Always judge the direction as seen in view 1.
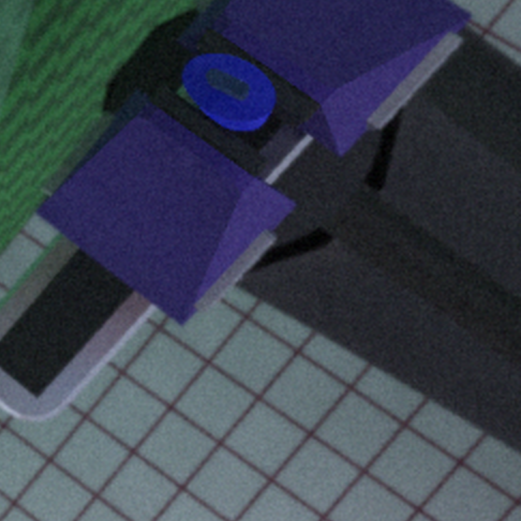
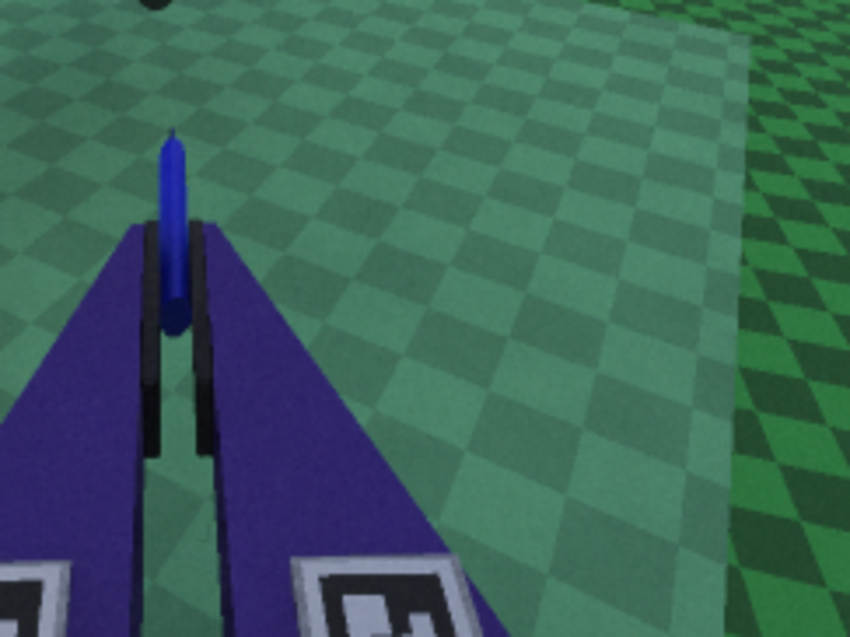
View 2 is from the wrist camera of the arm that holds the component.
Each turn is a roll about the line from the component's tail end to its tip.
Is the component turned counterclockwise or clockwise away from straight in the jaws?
counterclockwise
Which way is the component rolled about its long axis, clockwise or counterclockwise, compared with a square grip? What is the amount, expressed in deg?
counterclockwise, 8°
